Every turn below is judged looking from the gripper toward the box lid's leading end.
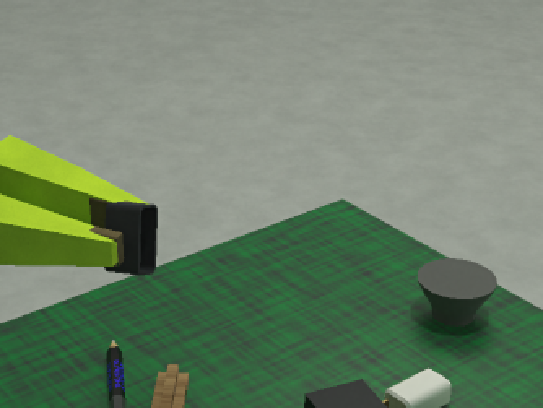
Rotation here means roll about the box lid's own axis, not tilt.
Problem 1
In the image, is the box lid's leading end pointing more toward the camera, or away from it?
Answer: toward
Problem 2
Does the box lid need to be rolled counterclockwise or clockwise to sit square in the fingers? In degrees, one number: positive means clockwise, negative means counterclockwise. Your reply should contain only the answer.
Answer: 23
